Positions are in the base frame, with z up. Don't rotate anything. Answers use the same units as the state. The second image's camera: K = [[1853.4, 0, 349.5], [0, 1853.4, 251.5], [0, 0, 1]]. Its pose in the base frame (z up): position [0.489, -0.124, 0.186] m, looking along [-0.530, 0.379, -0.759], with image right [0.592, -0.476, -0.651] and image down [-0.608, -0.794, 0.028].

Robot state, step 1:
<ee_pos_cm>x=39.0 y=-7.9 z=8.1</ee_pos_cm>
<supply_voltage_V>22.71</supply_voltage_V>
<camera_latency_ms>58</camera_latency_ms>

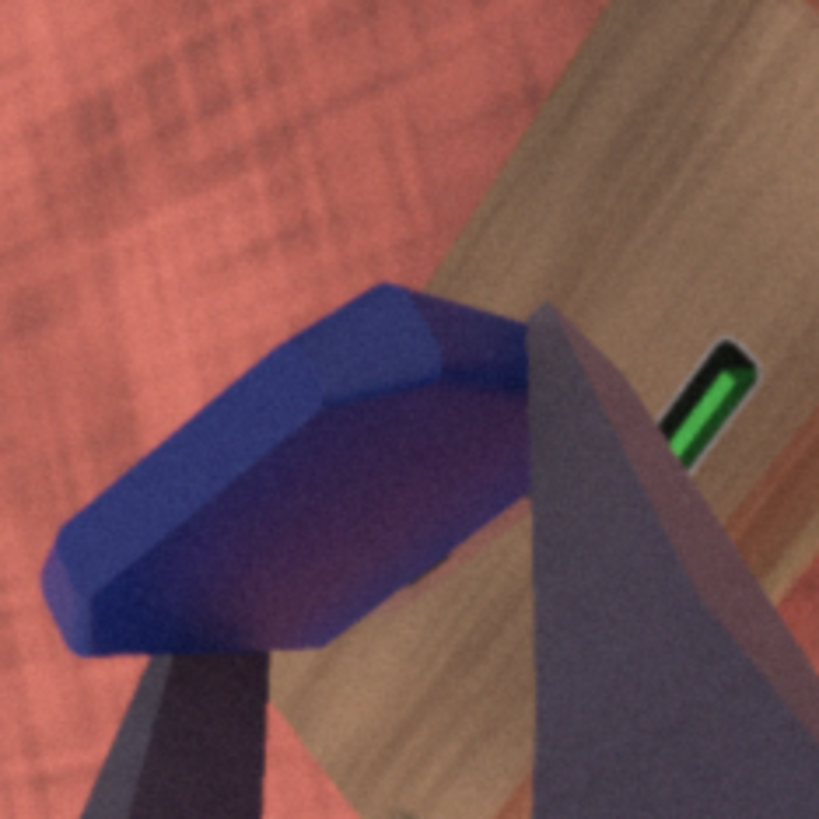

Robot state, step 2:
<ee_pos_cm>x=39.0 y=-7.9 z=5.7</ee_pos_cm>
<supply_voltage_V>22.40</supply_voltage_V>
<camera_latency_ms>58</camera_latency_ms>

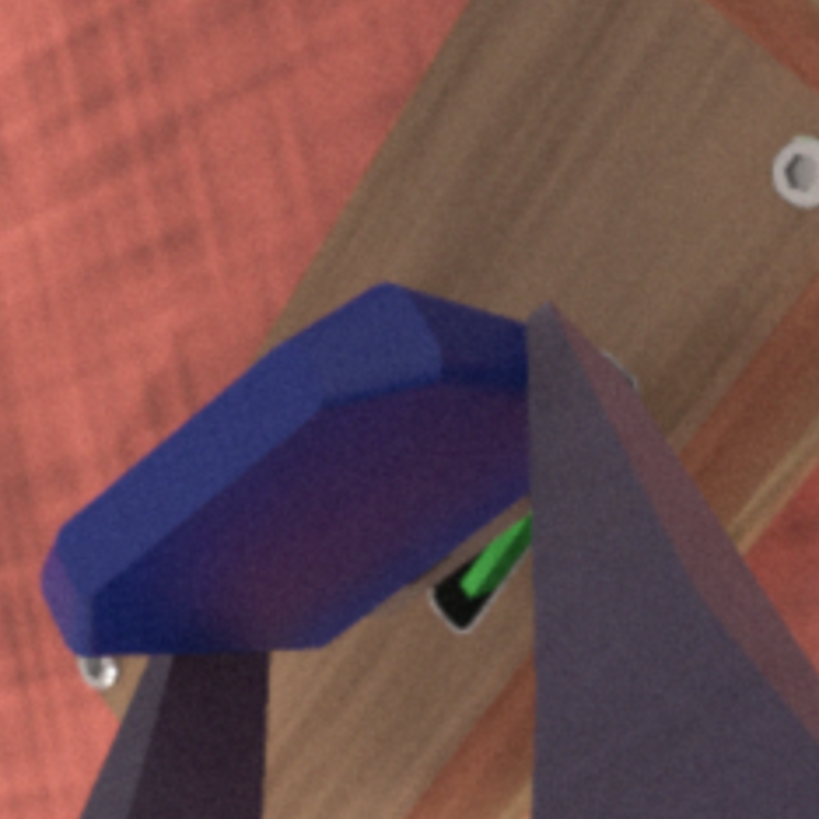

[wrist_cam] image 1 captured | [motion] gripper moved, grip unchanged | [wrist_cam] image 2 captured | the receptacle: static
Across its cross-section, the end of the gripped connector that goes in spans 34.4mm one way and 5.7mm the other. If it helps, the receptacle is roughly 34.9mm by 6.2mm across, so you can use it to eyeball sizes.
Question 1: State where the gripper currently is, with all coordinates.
x=39.0 y=-7.9 z=5.7
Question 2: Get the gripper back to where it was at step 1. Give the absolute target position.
x=39.0 y=-7.9 z=8.1
